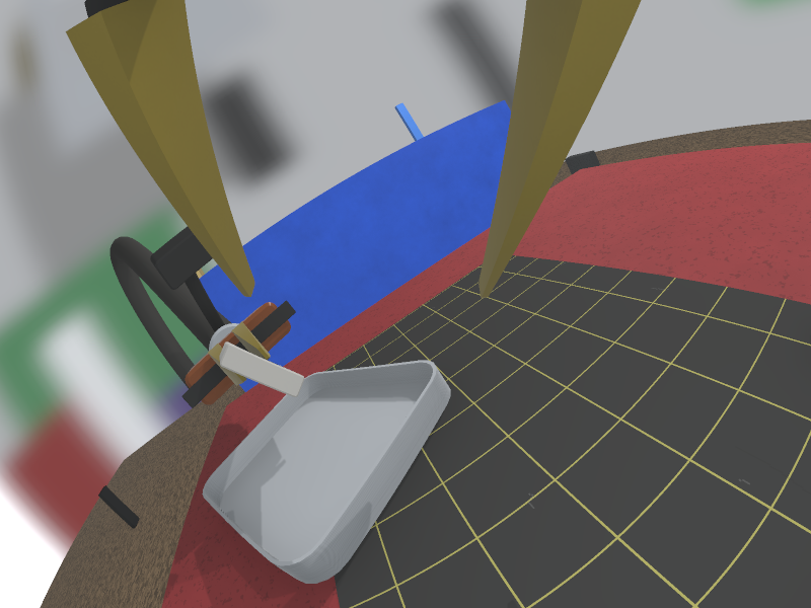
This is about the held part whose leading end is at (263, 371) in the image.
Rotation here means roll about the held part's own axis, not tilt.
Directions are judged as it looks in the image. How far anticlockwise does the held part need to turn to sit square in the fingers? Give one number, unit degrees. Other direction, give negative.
-25

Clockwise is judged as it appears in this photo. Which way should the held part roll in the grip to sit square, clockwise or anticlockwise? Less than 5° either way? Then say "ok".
Clockwise

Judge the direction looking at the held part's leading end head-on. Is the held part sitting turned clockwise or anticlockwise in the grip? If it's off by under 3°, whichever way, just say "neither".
Anticlockwise

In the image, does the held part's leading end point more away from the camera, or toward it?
Toward

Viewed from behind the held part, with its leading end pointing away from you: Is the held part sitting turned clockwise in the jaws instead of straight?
Yes
